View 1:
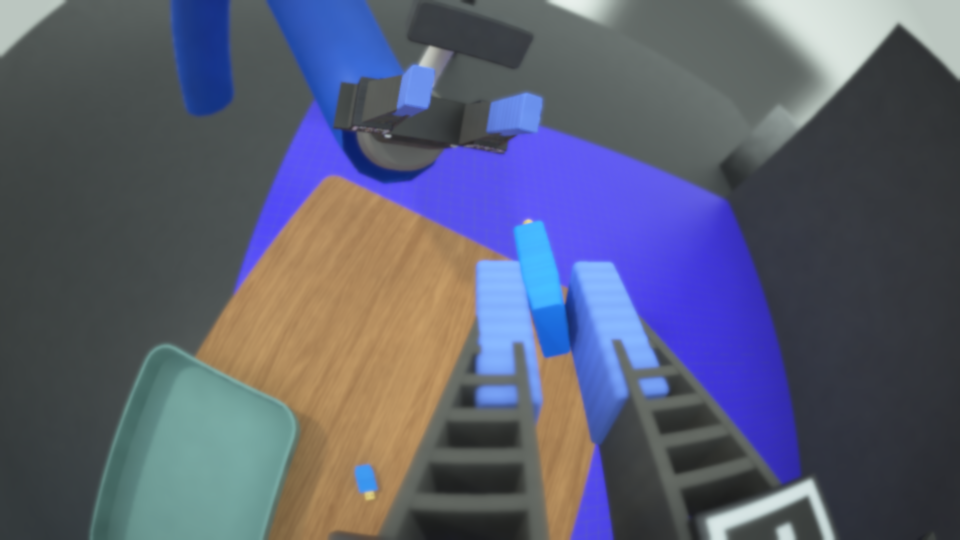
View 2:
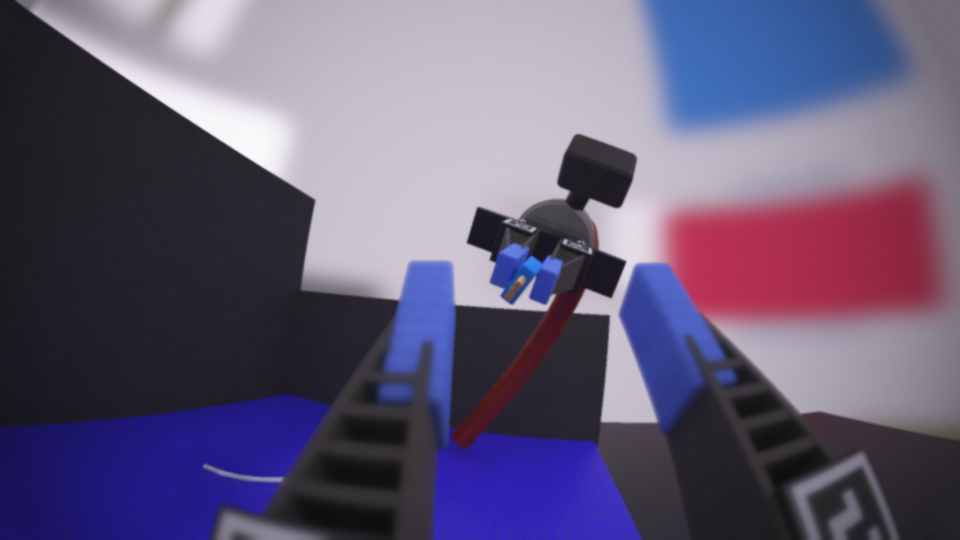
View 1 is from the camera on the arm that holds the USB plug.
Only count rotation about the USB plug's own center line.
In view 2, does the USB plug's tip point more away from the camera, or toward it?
Toward

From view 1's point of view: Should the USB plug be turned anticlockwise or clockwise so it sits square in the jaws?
Clockwise

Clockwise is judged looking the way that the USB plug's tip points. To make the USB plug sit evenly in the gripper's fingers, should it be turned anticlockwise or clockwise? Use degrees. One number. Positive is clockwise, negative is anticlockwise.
17

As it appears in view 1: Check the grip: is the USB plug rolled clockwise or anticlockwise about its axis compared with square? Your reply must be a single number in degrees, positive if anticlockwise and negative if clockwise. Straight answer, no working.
17
